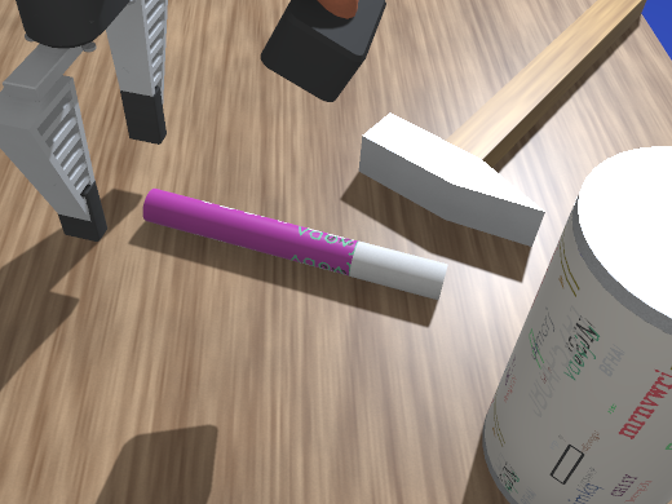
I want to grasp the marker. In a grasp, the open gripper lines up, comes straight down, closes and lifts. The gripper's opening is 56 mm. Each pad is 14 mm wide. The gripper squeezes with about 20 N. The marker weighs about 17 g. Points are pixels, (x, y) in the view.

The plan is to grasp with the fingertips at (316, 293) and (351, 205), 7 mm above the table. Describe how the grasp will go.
It's held firmly, and lifts cleanly.
